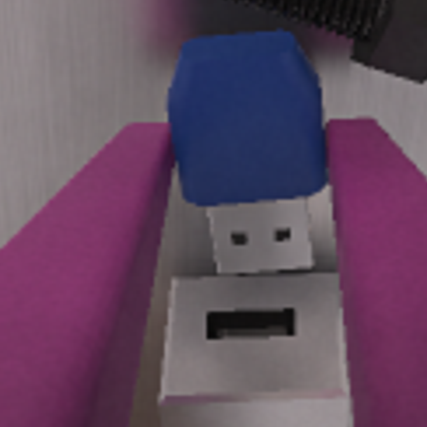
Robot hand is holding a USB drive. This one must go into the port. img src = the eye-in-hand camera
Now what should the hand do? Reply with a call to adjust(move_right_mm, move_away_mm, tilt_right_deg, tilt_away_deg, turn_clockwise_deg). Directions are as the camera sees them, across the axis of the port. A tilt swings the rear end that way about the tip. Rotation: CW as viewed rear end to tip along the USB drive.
adjust(-2.3, 3.6, 4, -7, 0)
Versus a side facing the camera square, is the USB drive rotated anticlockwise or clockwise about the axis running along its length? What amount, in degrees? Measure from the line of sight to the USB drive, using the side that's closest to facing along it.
5 degrees clockwise
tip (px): (265, 261)
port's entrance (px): (251, 323)
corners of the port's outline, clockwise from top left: (207, 311), (295, 308), (296, 335), (205, 339)
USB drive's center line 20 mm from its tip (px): (248, 128)
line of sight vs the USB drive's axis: 51 degrees
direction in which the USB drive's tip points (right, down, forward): [0.07, 0.88, 0.46]
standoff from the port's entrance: 15.7 mm
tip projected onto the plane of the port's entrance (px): (268, 343)
